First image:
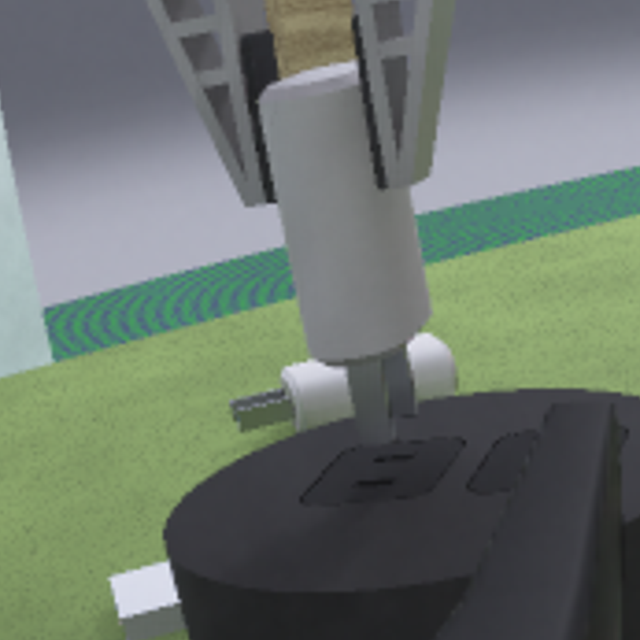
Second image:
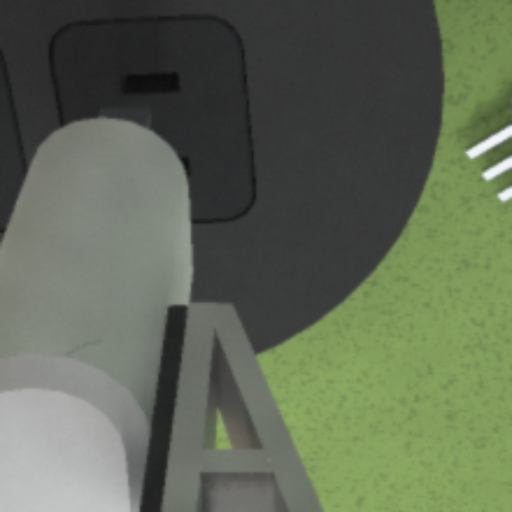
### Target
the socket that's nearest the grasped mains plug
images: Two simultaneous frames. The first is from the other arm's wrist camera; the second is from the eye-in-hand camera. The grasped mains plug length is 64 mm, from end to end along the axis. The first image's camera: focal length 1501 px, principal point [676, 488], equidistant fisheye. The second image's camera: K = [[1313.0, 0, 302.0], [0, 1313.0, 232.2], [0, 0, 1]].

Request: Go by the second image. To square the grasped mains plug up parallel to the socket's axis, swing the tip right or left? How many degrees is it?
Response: left, 1°

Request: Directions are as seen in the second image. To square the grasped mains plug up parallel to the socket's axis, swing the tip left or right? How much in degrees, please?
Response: left, 1°

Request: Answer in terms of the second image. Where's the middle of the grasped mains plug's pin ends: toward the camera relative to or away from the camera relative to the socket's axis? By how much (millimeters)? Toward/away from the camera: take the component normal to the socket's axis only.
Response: away, 1 mm

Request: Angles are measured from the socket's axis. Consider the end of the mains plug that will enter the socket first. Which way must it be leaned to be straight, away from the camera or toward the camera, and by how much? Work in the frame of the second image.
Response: Toward the camera, 3°

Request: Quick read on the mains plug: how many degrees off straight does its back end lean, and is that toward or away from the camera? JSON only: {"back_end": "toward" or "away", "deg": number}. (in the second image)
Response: {"back_end": "toward", "deg": 3}

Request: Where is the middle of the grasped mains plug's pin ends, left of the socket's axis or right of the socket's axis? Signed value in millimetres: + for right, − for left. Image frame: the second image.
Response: -3

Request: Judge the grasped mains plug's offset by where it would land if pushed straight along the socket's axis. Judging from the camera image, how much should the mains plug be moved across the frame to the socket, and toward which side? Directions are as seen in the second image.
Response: 3 mm toward the right

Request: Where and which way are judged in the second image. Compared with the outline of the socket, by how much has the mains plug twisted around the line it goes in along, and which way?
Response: Clockwise, 3°.

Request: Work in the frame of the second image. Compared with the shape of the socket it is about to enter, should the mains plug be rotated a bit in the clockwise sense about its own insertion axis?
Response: No
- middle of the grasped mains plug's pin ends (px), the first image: [391, 430]
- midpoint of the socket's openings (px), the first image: [384, 470]
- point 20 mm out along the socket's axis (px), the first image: [364, 364]
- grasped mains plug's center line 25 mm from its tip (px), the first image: [364, 296]
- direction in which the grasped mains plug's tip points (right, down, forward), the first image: [0.13, 0.91, 0.39]
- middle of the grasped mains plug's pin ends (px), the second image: [129, 156]
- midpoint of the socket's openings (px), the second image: [155, 126]
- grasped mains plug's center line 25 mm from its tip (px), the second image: [105, 260]
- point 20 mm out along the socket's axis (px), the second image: [140, 207]
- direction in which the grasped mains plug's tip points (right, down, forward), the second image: [0.00, -0.52, 0.86]
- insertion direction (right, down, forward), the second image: [0.00, -0.55, 0.83]
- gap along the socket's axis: 7 mm
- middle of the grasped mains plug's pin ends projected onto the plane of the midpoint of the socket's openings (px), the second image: [135, 128]
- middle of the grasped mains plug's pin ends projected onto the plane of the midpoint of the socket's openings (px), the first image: [398, 468]

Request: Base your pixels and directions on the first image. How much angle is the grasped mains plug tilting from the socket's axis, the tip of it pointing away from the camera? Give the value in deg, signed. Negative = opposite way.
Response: 2
